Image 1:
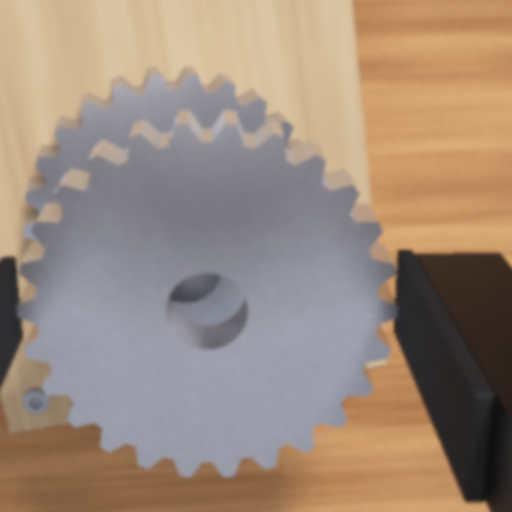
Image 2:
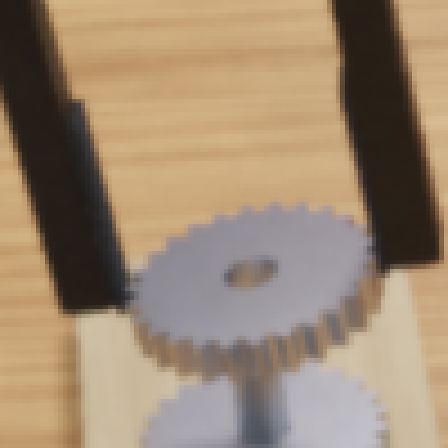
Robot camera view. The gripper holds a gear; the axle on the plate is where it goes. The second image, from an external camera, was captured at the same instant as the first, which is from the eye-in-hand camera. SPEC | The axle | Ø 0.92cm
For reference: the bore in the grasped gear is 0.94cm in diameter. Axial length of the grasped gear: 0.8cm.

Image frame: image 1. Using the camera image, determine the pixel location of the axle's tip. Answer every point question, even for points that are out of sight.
(186, 269)
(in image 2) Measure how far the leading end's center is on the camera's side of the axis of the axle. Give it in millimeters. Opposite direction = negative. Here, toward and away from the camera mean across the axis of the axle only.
+1
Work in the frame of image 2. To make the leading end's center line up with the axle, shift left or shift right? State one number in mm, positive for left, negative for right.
+2
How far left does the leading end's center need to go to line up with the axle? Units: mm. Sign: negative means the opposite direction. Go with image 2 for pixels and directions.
+2
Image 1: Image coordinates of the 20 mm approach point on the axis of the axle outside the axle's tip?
(201, 329)
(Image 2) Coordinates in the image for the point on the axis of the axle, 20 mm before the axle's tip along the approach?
(241, 243)
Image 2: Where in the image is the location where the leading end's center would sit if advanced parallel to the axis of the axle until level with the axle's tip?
(264, 341)
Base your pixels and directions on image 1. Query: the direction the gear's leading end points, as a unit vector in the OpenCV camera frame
[0.01, -0.36, 0.93]
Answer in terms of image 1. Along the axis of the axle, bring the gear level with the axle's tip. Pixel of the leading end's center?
(202, 270)
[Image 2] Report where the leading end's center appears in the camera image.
(260, 309)
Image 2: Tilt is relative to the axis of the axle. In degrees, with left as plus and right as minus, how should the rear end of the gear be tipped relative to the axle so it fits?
-6°
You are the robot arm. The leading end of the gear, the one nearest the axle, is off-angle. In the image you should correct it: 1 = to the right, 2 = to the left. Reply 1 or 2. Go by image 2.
2
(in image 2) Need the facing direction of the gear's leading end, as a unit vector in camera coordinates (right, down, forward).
[0.18, 0.84, 0.51]
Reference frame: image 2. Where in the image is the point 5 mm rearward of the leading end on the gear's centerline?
(254, 285)
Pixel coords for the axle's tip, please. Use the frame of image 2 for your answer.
(252, 341)
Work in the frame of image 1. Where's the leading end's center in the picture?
(207, 288)
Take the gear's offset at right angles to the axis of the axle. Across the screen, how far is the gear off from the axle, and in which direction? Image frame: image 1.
2 mm to the right
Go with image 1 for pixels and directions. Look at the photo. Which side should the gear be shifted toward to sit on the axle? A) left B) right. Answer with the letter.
A
